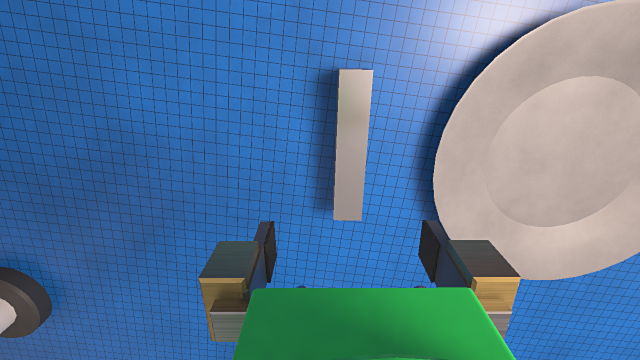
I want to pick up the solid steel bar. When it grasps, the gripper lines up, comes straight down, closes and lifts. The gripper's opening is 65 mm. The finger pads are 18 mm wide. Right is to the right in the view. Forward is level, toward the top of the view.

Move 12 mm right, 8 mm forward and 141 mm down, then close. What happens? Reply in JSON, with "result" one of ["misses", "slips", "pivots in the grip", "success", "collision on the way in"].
{"result": "success"}
